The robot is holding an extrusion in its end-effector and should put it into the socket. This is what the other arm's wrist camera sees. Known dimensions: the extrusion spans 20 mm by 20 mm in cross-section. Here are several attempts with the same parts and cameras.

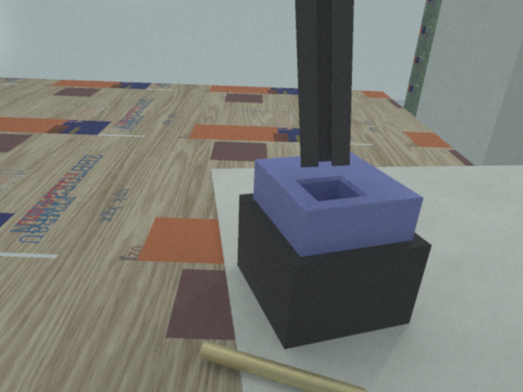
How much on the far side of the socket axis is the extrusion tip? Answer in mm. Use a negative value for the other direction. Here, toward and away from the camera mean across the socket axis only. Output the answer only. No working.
+2.9
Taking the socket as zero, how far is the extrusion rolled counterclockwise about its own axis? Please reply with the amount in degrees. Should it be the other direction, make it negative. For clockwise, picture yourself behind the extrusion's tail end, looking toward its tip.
-26
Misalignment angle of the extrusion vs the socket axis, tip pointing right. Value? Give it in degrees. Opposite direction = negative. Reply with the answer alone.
+7
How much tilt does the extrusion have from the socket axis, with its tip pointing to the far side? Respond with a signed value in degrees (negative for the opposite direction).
+2
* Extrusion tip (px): (324, 157)
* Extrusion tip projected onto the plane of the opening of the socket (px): (321, 184)
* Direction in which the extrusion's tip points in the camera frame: [0.10, 0.85, 0.52]

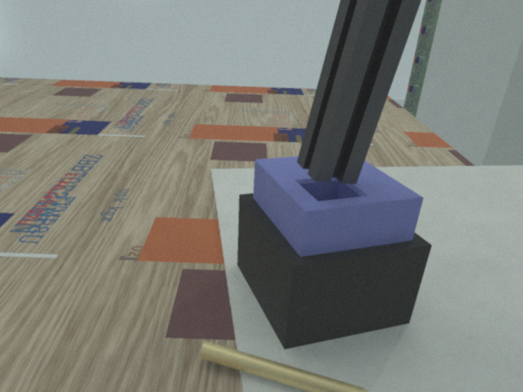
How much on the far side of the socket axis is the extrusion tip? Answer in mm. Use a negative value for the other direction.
+1.1
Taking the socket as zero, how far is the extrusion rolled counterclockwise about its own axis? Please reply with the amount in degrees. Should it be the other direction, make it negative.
-2
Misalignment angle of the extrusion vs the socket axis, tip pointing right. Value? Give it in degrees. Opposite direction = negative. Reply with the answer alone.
-9
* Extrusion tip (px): (325, 173)
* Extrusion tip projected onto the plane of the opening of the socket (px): (324, 186)
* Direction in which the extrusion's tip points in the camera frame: [-0.19, 0.83, 0.52]

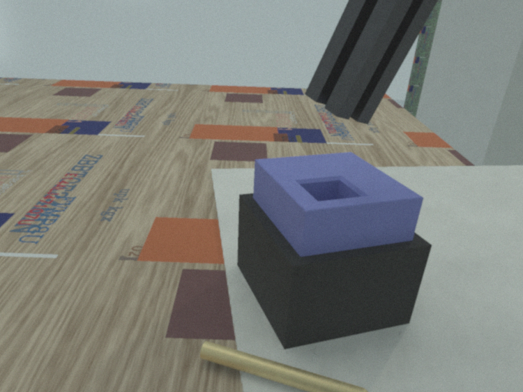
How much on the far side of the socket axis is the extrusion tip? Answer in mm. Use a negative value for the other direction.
0.0
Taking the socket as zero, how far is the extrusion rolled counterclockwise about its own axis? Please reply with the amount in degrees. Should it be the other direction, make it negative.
+17
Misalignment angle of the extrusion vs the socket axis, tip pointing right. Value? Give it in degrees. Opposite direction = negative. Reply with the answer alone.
-20
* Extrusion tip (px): (336, 109)
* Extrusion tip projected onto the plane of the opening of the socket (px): (325, 187)
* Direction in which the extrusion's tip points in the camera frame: [-0.38, 0.78, 0.50]

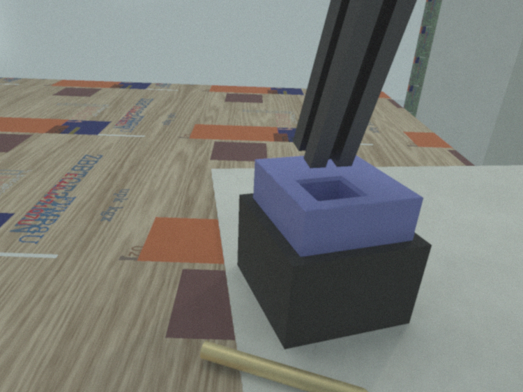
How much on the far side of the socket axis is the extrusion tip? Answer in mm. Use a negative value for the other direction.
+5.4
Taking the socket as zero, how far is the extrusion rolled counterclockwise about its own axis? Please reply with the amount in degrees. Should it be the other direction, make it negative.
+1
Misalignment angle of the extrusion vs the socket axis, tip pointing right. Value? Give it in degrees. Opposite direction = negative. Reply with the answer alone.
-10
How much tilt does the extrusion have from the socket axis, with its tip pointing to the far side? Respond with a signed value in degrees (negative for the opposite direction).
+12
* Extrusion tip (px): (321, 153)
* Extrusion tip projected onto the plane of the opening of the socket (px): (318, 181)
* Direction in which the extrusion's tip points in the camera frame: [-0.16, 0.70, 0.70]

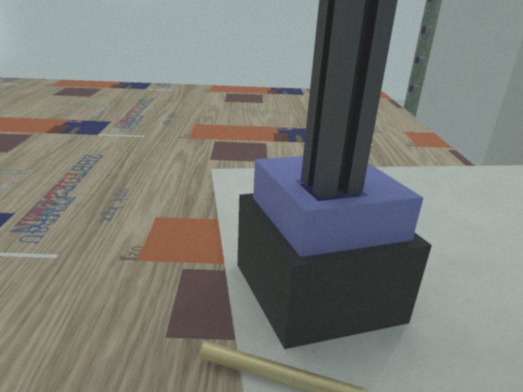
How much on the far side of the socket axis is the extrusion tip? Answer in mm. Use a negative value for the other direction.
0.0
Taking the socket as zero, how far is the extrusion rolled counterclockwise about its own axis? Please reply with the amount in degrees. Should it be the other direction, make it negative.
0
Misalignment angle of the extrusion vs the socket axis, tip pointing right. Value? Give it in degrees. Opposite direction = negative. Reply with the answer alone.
0
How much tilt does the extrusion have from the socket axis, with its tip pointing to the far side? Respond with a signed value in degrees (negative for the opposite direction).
0
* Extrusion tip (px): (330, 186)
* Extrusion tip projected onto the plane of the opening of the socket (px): (330, 187)
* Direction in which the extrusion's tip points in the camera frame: [-0.03, 0.86, 0.51]

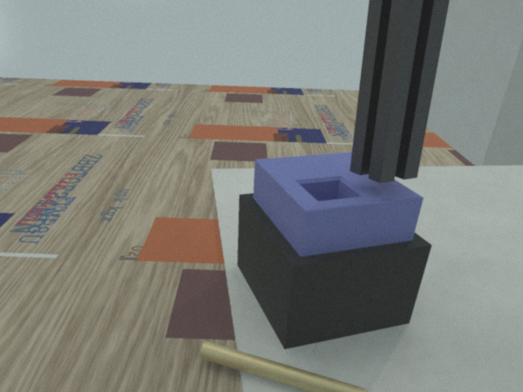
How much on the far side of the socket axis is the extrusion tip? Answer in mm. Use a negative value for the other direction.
+6.3
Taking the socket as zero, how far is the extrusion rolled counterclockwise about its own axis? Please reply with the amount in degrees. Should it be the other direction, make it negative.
+7
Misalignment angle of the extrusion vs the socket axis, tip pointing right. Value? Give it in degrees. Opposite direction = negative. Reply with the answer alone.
+3
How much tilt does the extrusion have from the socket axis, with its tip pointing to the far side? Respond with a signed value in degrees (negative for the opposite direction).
-5
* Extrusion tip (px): (382, 174)
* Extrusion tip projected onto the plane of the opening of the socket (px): (379, 188)
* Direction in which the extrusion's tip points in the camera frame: [-0.01, 0.90, 0.43]

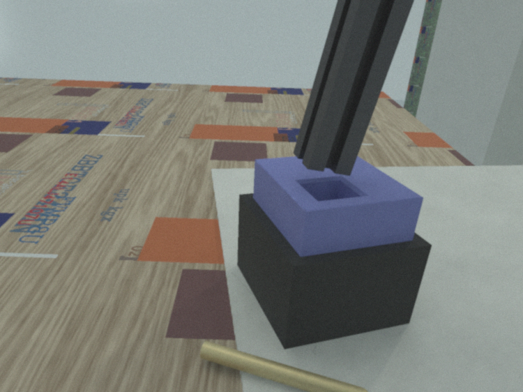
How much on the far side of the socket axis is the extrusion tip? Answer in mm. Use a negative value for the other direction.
+3.8
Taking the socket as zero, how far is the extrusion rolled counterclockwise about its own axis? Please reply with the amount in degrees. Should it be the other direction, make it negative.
-6
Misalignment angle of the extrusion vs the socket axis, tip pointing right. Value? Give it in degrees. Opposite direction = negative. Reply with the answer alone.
-11
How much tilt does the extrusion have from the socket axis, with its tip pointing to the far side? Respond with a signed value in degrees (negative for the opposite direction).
-4
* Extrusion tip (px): (320, 164)
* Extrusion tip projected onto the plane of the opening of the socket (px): (318, 183)
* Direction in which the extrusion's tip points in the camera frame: [-0.23, 0.85, 0.47]

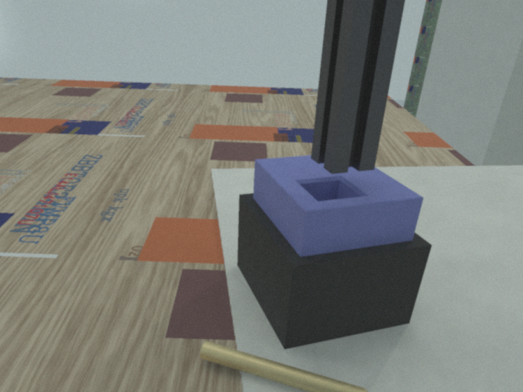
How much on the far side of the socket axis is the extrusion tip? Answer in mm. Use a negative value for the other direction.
+3.8
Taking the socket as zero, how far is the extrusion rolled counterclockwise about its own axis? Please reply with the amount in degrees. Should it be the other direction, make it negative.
0
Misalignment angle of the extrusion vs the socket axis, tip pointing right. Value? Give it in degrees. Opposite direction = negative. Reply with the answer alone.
0
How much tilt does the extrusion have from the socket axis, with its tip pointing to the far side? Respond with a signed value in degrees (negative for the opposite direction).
0
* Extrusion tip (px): (341, 163)
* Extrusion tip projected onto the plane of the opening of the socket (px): (338, 185)
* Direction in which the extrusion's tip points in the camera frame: [-0.02, 0.86, 0.51]
